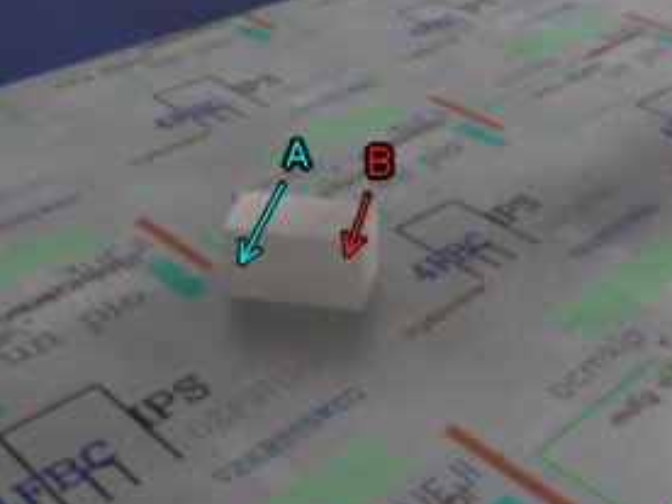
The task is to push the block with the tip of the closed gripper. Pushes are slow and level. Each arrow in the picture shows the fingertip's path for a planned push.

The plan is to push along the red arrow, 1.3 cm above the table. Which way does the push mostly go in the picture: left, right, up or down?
down

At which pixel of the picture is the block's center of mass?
(302, 249)

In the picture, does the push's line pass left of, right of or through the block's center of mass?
Right of it

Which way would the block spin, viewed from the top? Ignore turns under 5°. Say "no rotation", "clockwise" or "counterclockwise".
clockwise
